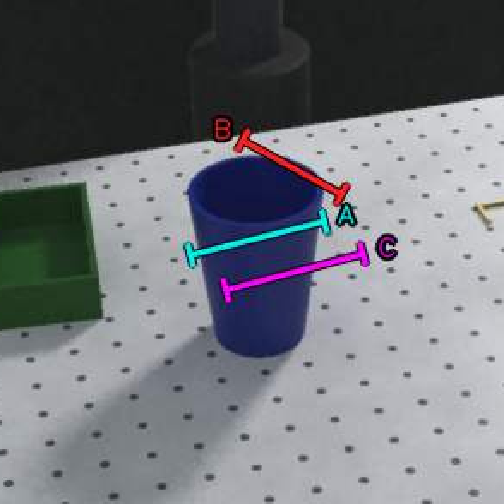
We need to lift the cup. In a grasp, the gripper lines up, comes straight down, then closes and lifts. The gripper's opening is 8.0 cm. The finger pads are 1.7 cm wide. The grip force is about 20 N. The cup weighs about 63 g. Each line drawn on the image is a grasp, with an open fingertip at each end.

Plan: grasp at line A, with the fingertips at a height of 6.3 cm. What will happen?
It's held firmly, and lifts cleanly.
